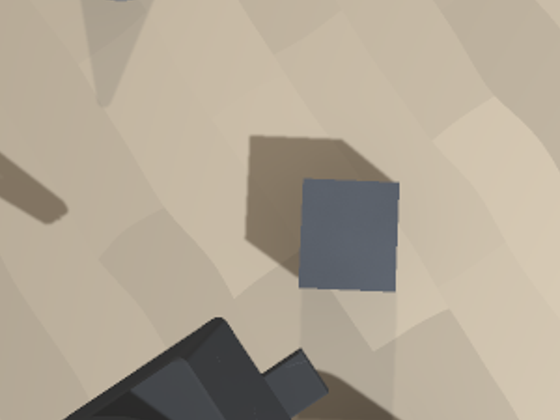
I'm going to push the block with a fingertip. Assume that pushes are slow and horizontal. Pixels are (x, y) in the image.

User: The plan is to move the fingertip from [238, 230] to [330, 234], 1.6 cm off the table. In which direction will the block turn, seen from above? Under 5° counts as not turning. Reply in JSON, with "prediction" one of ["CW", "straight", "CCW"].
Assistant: {"prediction": "straight"}

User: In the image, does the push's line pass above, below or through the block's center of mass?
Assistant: Through it

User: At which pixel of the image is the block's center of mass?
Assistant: [348, 233]
